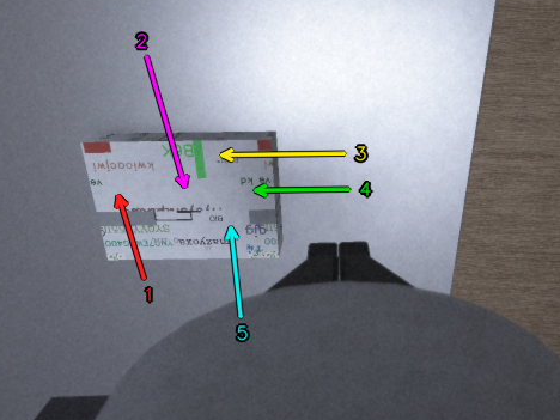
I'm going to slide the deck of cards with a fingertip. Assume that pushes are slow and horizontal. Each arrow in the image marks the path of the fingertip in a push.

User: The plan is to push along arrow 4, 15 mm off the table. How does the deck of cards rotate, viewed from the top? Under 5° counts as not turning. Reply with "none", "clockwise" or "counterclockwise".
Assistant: none
